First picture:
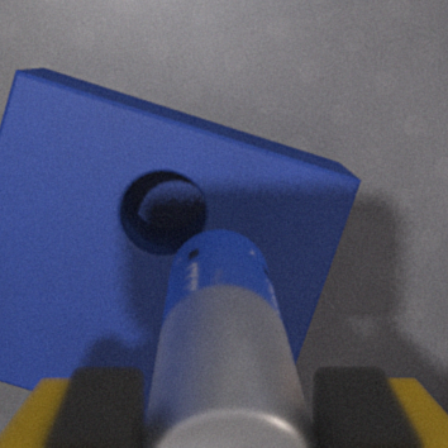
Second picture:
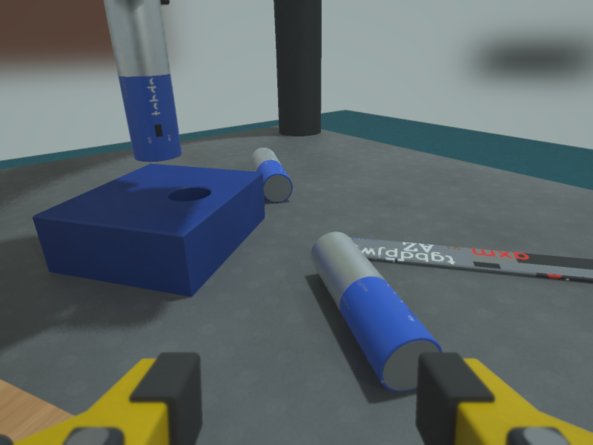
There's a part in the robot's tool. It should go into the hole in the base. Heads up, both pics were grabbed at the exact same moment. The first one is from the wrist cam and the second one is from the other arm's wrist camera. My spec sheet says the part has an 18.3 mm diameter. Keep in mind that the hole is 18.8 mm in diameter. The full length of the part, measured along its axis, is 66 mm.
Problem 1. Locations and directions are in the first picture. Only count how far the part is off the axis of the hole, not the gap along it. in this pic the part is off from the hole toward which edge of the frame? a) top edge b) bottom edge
b
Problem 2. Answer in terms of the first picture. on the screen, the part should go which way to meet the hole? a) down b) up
b
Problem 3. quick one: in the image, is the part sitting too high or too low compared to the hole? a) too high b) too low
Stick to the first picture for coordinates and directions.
b
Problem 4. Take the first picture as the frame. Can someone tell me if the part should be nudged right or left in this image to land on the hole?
It should be nudged left.
